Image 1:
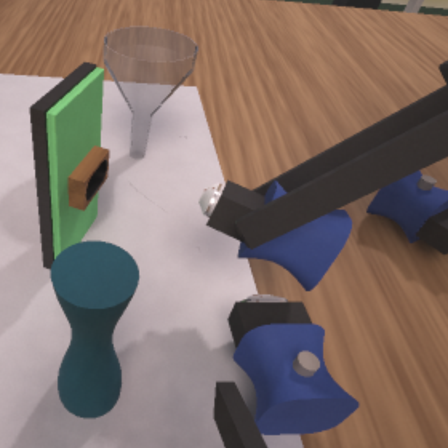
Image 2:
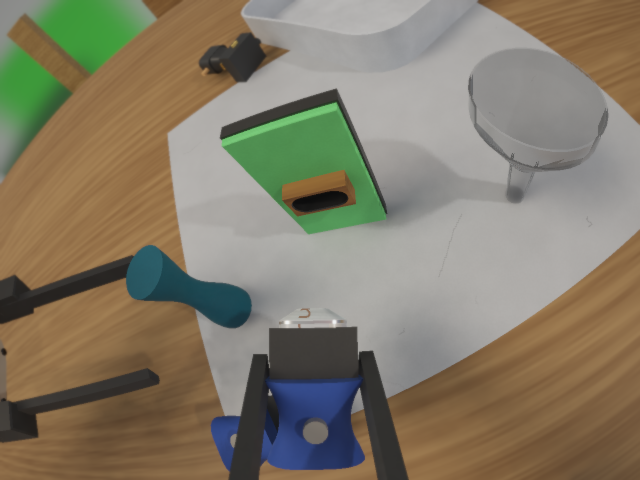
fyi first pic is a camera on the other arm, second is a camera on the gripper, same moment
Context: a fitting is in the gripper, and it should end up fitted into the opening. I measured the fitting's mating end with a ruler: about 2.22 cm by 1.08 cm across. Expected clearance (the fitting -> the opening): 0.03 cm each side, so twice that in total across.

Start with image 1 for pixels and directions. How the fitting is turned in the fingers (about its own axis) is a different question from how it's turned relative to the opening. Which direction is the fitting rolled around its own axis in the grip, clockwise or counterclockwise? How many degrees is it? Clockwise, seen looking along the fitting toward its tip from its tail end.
0 degrees
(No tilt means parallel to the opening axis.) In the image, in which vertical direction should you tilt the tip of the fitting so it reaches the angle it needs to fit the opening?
Down
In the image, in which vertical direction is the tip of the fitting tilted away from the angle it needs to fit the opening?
Up
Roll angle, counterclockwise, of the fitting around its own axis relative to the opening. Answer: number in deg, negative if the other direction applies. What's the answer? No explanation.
-22
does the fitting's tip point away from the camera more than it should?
no
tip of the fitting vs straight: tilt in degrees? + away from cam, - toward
-2°
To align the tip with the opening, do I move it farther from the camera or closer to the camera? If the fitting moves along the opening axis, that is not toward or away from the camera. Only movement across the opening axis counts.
Farther
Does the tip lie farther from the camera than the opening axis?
No
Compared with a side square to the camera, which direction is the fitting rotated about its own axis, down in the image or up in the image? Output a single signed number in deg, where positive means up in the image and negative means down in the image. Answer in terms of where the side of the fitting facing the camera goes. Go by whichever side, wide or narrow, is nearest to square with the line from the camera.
-15
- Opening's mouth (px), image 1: (97, 179)
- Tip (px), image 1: (202, 194)
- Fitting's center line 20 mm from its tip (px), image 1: (250, 216)
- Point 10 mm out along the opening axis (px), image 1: (118, 186)
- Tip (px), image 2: (312, 308)
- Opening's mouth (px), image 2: (319, 202)
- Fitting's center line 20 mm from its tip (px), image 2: (313, 369)
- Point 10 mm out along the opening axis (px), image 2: (320, 224)
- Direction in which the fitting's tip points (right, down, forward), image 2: [-0.02, -0.96, 0.28]
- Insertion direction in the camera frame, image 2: [-0.04, -0.91, 0.41]
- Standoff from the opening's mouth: 45 mm
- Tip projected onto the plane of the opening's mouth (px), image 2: (309, 192)
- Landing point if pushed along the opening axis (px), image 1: (97, 164)
